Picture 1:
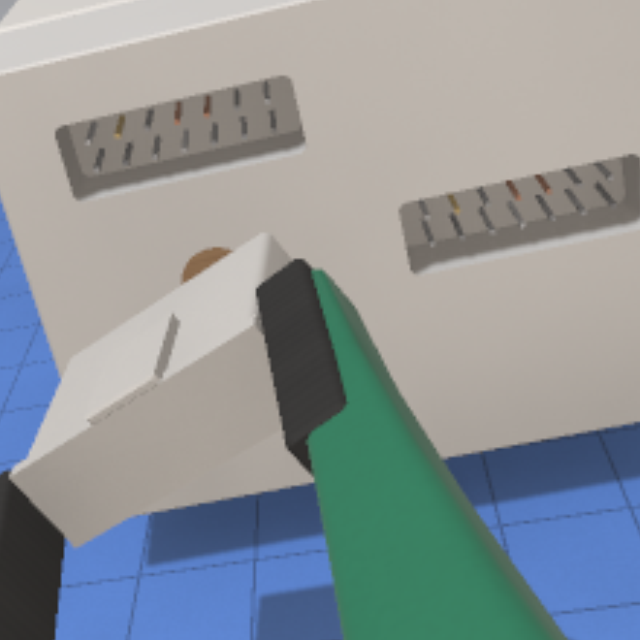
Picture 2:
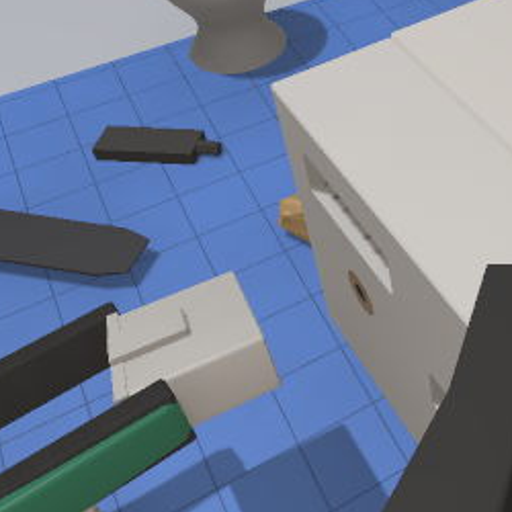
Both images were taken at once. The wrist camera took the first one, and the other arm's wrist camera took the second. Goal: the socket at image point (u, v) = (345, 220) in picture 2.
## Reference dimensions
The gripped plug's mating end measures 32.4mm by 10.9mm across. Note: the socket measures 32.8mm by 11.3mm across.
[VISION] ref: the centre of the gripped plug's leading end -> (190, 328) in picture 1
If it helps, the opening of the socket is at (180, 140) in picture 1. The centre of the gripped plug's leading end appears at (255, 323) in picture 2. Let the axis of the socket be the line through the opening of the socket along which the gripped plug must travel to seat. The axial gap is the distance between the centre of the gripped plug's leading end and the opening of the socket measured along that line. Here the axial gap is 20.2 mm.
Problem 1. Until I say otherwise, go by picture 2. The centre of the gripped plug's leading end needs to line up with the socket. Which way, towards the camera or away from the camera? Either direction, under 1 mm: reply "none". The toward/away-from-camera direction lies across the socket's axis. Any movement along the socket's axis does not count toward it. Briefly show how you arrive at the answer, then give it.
Picture 2: leading end at (255, 323), socket at (345, 220)
Picture 1: leading end at (190, 328), socket at (180, 140)
Let g be the gap along the axis, d the offset away from picture 2's camera, and s the offset downward in picture 2
s ≈ 9.6 mm
In picture 2 it looks 23.0 mm out along the axis: 0.97 g + 0.22 d - 0.01 s = 23.0
In picture 1 it looks 23.1 mm out along the axis: 0.33 g + 0.89 d + 0.32 s = 23.1
Solving: g = 20.4 mm, d = 14.9 mm
So: Towards
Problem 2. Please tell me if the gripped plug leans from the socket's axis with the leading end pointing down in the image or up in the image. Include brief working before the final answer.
Leading end at (255, 323)
20 mm back along its center line: (145, 371)
If it were straight, that would be at (148, 380)
The difference has a component of 9.4 px up in the image
At about 5.61 px/mm, that's 9.4 / 5.61 = 1.7 mm
Its tail end leans asin(1.7 / 20) = 5° that way, so its leading end points down in the image
So: Down
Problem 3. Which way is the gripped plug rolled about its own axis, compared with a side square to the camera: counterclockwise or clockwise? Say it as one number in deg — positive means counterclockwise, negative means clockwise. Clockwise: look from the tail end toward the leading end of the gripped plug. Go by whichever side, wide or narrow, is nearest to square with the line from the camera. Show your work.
Across its leading end, its midline runs from (246, 299) to (264, 347)
Square to the camera, that would run from (245, 296) to (266, 350)
So it's rolled about 26° clockwise
So: -26
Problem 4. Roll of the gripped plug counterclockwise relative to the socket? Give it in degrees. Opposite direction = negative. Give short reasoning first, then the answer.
Across its leading end, its midline runs from (246, 299) to (264, 347)
Matched to the socket, that would run from (249, 306) to (261, 340)
So it's rolled about 25° counterclockwise
So: 25
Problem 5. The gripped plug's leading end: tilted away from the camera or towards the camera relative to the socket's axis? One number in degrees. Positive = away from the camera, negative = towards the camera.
-4
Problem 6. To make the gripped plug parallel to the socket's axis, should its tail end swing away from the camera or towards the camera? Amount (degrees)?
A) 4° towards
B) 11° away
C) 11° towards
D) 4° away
A
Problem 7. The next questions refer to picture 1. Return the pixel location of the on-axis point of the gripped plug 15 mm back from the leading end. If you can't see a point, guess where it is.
(172, 395)
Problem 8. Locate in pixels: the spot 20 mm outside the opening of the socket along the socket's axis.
(173, 195)
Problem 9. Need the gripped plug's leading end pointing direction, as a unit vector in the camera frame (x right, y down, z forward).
[0.14, -0.39, 0.91]
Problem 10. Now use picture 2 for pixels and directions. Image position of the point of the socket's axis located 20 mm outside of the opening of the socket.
(241, 271)
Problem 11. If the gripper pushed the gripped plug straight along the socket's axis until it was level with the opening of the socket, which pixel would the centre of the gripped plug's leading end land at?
(352, 272)
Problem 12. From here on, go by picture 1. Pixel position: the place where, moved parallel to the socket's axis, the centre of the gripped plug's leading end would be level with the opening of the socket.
(194, 258)
